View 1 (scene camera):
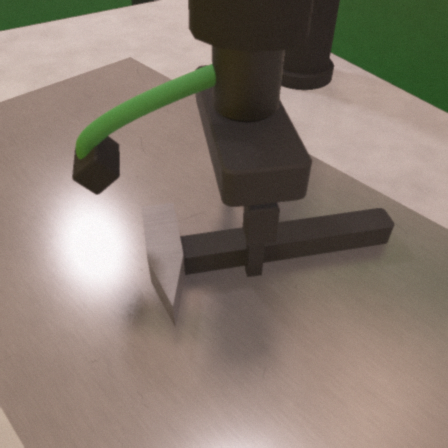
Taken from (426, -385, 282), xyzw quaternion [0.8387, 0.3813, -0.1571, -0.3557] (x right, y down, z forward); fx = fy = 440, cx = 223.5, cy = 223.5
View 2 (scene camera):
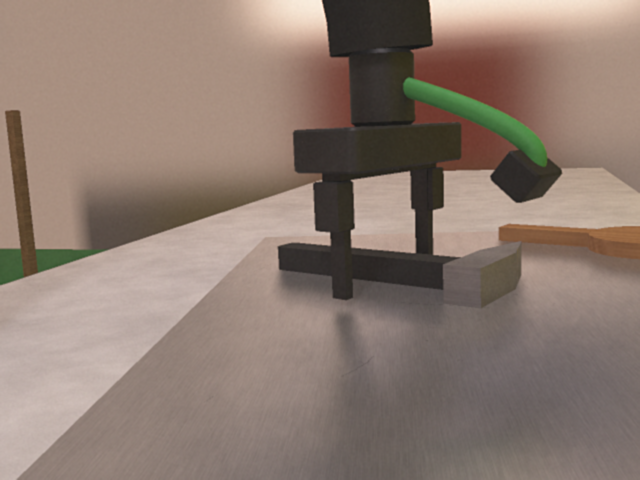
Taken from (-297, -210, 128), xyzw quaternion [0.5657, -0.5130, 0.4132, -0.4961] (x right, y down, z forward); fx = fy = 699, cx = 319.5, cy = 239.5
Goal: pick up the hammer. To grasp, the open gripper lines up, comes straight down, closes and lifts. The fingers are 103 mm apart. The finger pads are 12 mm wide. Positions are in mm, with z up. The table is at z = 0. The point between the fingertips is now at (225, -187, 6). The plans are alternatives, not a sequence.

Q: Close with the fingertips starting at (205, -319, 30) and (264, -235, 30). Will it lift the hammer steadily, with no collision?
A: No

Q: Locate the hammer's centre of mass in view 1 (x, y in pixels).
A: (177, 250)

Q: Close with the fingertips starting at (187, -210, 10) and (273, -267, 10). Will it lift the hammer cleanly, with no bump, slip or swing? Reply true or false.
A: true

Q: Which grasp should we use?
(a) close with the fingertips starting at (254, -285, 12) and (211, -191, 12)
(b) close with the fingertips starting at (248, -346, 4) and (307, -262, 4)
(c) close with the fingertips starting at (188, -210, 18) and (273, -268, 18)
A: (c)
